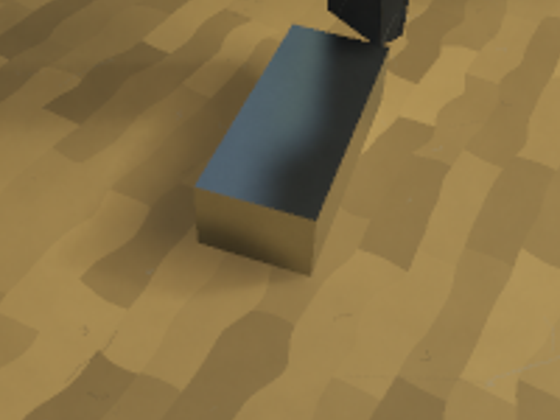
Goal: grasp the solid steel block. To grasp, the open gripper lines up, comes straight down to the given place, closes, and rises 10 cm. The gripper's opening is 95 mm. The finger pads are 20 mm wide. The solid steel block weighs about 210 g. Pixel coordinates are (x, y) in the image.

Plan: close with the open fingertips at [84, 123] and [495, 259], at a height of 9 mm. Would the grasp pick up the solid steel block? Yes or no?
Yes
